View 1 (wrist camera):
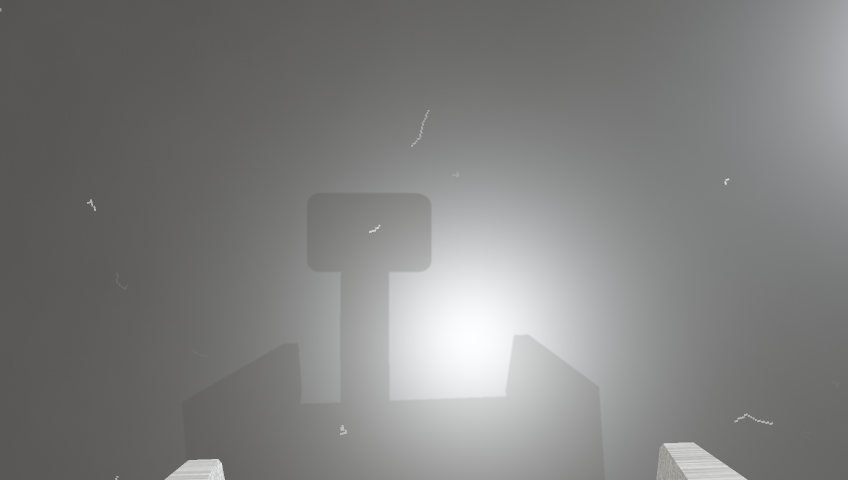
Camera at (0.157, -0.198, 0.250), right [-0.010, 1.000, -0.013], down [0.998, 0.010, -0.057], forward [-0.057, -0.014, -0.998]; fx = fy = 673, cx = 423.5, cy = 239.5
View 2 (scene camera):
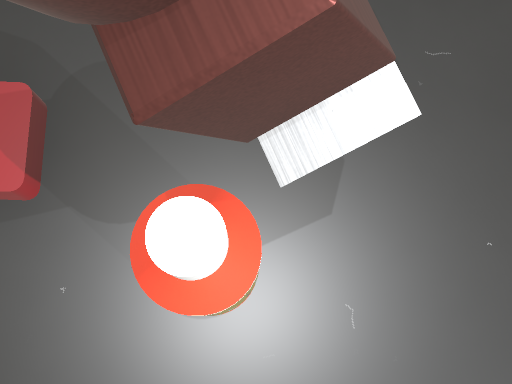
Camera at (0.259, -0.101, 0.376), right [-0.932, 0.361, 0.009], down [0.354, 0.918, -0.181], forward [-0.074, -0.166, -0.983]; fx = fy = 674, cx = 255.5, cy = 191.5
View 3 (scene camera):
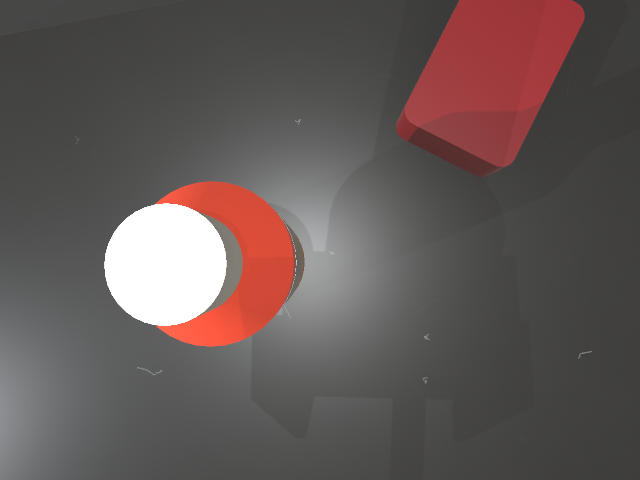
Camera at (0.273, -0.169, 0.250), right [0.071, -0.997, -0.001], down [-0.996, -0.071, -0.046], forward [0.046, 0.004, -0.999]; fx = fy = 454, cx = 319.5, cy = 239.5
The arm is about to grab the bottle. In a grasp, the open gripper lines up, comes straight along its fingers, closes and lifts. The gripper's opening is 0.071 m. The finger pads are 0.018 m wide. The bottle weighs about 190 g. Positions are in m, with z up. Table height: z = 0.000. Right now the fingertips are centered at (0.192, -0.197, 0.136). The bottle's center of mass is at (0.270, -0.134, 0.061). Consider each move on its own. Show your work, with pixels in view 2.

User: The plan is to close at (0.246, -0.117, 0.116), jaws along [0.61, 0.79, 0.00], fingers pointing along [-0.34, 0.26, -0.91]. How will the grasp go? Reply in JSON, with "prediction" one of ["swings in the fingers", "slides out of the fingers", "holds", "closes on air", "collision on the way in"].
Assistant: Open fingertips: (239, 355) and (290, 177)
Their height above the table: 0.116 m
Way in: clear.
The fingers overlap it by 0.037 m from their tips.
Width at the pads: 0.027 m
Once gripped, the pads press on it head-on.
Weight: about 190 g
Center of mass: (202, 257)
The pads can hold that.
Answer: {"prediction": "holds"}

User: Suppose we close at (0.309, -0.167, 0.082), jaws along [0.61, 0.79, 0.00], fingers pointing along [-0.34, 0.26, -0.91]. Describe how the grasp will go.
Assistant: Open fingertips: (63, 294) and (115, 141)
Their height above the table: 0.082 m
Way in: clear.
Between the pads: nothing. They close 0.018 m to the side of it.
Answer: The fingers miss it, and close on air.
